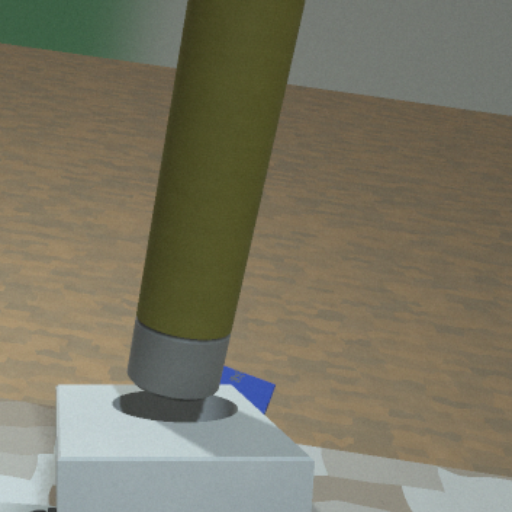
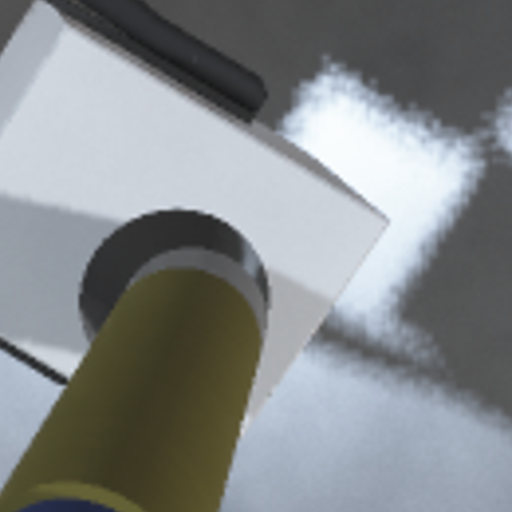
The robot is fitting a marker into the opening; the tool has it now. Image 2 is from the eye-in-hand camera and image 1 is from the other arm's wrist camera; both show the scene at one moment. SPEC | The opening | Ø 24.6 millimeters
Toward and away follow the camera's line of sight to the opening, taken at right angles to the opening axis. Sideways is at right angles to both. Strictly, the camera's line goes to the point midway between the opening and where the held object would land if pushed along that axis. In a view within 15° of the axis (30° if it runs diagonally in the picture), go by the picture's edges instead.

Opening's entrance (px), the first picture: (174, 404)
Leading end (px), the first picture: (171, 382)
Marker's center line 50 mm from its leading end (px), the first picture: (222, 120)
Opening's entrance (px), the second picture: (174, 301)
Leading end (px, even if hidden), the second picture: (194, 316)
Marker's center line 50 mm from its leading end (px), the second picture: (146, 427)
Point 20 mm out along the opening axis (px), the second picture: (196, 343)
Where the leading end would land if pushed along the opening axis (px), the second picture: (189, 308)
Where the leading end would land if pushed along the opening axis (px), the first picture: (171, 401)
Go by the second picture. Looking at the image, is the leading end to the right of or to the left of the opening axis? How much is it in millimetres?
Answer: Right, 1.3 mm
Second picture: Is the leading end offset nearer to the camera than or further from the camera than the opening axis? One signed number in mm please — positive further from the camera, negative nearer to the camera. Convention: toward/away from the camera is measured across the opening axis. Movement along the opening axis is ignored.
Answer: 1.8
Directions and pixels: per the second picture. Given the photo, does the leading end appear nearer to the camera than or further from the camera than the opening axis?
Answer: Further
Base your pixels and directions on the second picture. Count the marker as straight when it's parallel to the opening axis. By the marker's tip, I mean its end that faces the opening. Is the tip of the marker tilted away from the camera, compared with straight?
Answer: Yes
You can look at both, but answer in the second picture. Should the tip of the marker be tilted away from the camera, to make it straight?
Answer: No
